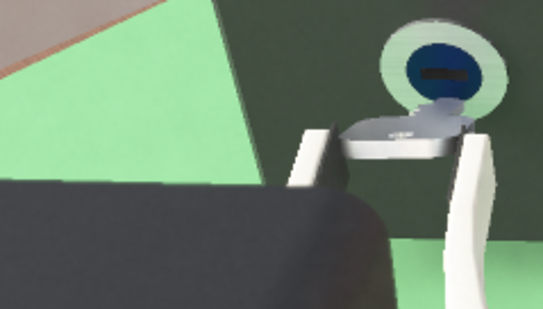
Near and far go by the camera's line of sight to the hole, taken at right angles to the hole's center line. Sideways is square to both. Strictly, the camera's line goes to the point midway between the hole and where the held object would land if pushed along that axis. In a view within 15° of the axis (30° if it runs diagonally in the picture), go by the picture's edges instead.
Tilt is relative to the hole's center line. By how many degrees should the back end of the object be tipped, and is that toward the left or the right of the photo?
9°, toward the right.

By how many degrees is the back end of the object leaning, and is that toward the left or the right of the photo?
9°, toward the left.

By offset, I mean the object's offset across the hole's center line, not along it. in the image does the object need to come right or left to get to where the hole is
left

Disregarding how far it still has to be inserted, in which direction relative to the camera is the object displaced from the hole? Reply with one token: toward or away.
away

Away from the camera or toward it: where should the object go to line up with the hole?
Toward it

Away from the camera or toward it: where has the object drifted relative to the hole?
Away from it

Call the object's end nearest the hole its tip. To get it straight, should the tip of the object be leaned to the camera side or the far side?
Lean it 25° to the camera side.

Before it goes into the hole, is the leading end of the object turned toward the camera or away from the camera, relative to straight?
away
